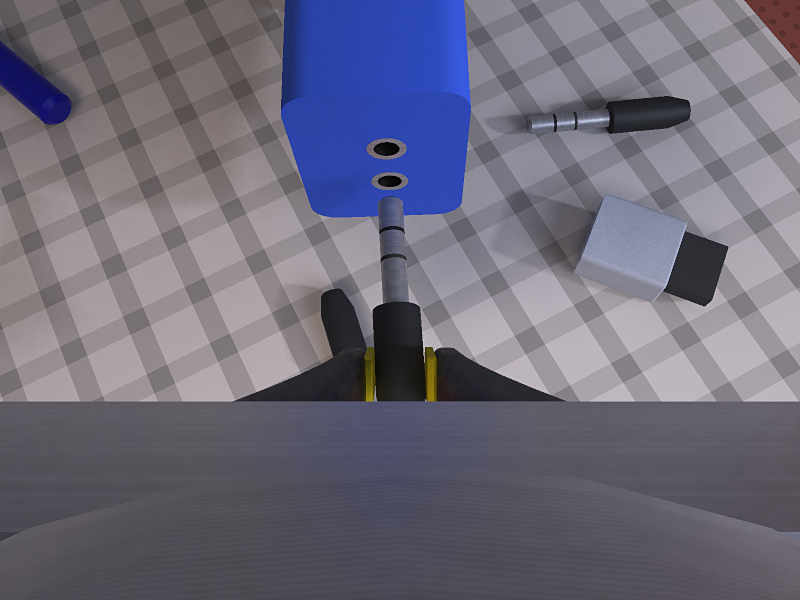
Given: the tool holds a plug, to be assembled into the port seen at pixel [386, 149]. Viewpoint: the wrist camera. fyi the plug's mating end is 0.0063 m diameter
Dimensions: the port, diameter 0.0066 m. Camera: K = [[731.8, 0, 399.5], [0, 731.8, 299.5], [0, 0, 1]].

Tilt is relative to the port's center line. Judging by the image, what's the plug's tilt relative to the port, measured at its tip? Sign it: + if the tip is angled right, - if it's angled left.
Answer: -2°
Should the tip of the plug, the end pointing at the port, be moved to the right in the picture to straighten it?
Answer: Yes
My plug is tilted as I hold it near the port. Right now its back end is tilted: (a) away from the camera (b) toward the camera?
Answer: b
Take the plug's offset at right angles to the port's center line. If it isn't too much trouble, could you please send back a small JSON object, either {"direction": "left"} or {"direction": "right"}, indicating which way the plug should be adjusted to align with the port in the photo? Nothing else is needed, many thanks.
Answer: {"direction": "left"}
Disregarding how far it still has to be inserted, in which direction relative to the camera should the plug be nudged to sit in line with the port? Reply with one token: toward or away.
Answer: toward
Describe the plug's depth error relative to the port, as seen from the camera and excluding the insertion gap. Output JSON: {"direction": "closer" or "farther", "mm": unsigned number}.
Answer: {"direction": "farther", "mm": 7}
